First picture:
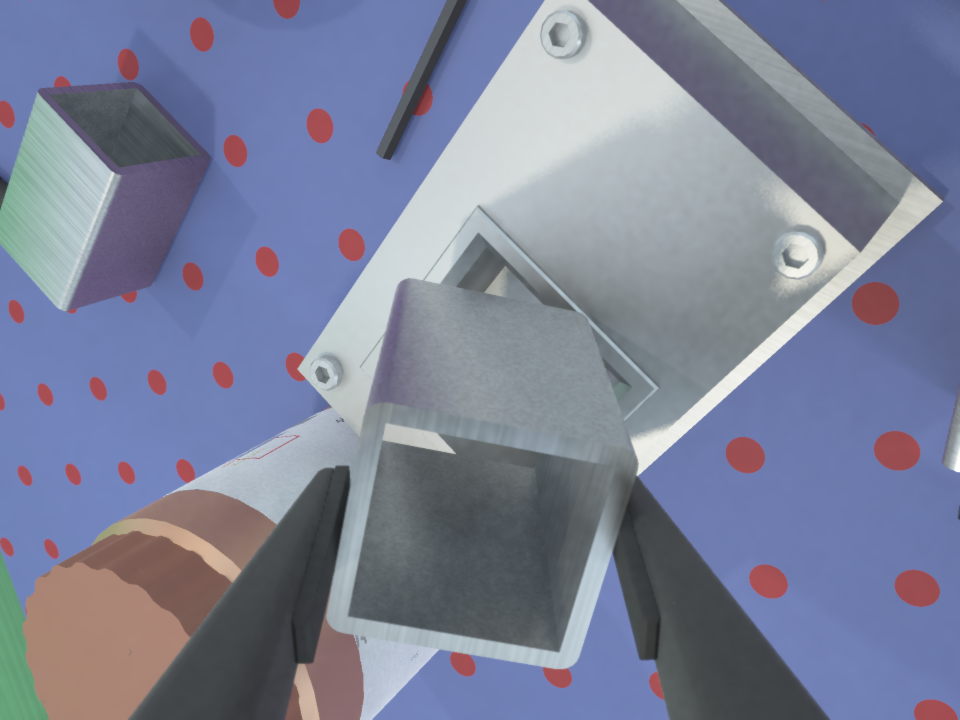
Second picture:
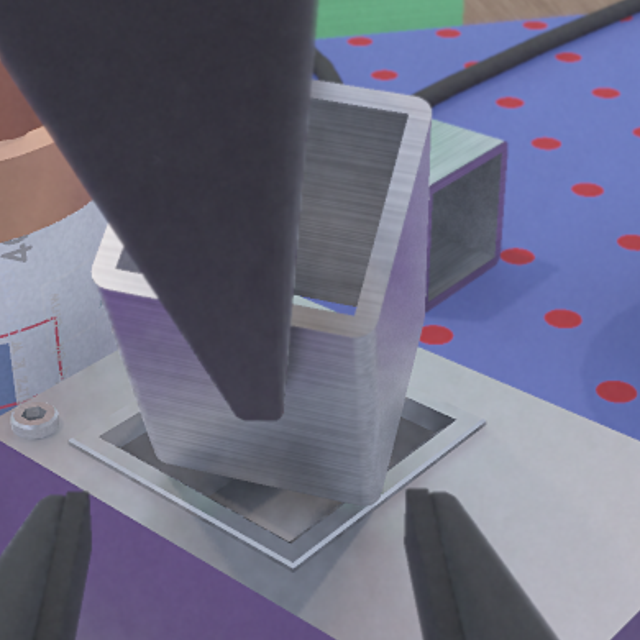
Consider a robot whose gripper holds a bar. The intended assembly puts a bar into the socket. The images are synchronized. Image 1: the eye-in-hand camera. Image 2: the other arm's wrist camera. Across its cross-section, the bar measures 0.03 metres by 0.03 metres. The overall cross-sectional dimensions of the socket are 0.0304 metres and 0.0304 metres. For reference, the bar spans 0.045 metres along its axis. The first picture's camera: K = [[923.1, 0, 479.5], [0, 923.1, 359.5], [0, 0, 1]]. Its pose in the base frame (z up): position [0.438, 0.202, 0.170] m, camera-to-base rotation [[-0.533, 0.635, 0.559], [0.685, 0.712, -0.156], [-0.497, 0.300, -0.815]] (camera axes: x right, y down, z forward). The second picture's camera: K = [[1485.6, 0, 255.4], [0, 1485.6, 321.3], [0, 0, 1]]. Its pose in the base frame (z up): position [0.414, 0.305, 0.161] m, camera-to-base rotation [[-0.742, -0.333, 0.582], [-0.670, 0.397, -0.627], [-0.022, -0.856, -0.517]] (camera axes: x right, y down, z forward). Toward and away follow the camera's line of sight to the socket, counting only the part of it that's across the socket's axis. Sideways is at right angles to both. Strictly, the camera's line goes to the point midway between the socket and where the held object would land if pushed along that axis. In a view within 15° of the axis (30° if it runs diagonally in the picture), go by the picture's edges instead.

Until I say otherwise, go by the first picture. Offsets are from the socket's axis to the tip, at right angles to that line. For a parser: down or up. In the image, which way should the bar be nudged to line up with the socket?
down
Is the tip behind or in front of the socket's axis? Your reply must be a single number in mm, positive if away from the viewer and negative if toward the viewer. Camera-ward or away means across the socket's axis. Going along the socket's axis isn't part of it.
-2.4
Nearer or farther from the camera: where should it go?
farther
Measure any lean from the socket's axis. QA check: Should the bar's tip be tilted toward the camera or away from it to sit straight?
The tip should be tilted 24° toward the camera.
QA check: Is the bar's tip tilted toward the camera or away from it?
The tip is tilted 24° away from the camera.
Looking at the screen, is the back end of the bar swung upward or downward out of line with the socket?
downward
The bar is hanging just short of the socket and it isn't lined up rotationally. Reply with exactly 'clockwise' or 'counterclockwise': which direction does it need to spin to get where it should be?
clockwise
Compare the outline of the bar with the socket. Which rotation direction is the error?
Counterclockwise
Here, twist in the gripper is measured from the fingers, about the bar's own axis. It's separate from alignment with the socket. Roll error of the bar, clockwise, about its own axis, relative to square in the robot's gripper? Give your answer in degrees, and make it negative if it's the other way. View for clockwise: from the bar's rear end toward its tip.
12
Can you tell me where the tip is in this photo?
(475, 384)
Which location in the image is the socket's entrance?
(494, 377)
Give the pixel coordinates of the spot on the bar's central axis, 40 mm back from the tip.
(477, 520)
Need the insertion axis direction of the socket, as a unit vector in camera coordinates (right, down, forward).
[0.50, -0.30, 0.81]
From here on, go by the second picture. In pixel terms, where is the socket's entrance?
(278, 428)
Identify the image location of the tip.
(291, 380)
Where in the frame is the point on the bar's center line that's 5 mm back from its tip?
(289, 363)
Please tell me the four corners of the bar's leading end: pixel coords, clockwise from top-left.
(213, 263), (428, 304), (377, 509), (149, 459)
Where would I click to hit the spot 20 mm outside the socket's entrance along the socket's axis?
(275, 300)
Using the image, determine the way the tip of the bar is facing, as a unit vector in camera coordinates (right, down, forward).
[0.08, 0.48, 0.87]
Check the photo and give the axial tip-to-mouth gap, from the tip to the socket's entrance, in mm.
8.7 mm
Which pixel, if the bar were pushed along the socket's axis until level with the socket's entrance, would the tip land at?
(292, 434)
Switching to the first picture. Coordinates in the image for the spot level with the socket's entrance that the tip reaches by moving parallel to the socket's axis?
(502, 367)
